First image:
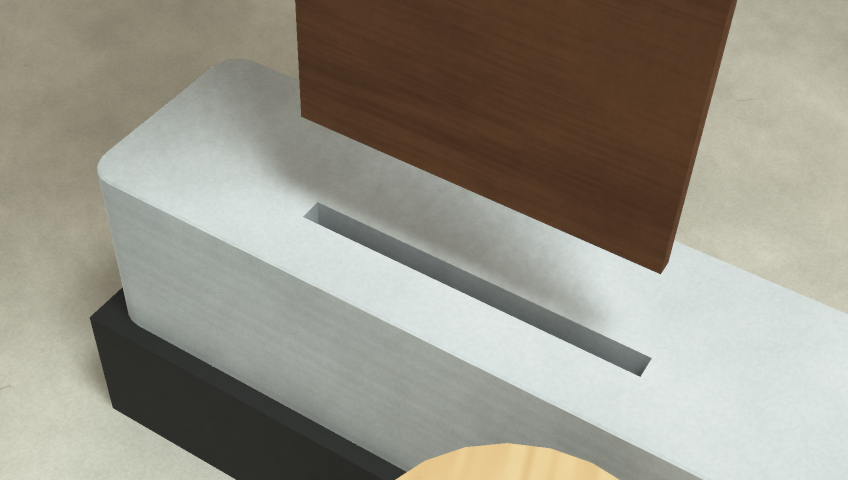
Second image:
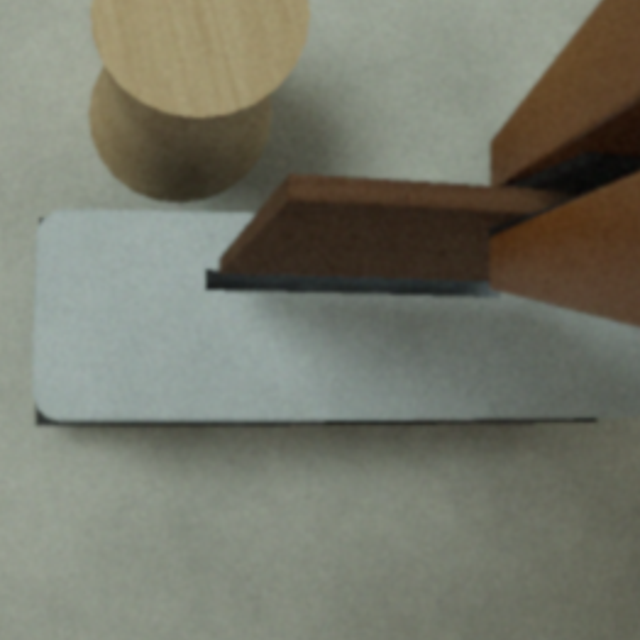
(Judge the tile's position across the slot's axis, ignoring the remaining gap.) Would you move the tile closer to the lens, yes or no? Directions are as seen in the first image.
No
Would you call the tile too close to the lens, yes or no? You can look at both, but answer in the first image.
Yes
